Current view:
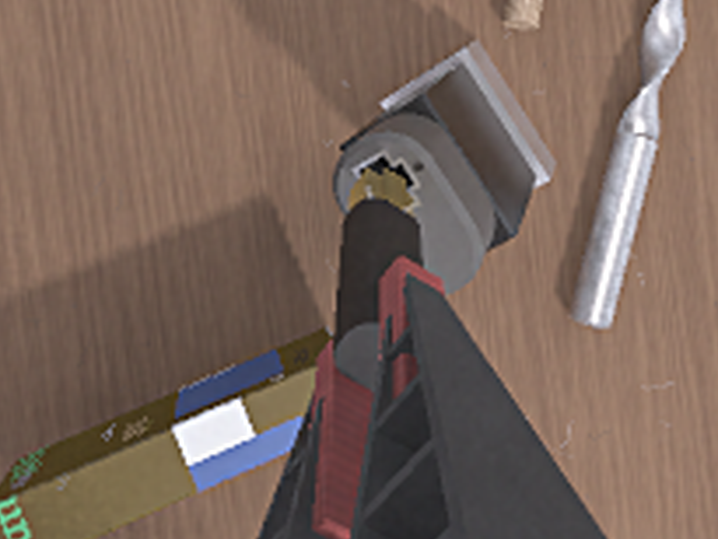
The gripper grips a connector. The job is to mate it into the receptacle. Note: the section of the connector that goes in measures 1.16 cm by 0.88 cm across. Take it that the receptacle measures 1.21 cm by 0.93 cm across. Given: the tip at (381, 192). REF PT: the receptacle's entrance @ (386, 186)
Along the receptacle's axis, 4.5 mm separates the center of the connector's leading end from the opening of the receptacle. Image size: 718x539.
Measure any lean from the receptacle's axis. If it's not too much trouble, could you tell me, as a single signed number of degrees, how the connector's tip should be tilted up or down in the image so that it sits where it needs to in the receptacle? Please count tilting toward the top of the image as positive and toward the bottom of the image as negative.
-11°
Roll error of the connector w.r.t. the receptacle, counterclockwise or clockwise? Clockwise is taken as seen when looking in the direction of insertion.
Counterclockwise
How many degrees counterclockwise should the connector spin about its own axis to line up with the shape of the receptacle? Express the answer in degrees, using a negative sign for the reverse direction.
-20
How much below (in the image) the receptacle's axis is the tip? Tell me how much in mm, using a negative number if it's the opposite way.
0
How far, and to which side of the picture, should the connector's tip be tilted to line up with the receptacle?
14° to the right
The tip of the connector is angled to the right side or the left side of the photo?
It is angled to the left side.
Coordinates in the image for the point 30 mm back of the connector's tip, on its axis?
(381, 269)
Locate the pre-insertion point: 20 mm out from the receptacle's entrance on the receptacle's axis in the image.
(361, 214)
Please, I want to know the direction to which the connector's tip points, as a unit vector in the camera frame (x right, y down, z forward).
[0.02, -0.44, 0.90]
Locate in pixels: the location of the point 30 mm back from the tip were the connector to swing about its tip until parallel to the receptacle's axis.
(339, 239)
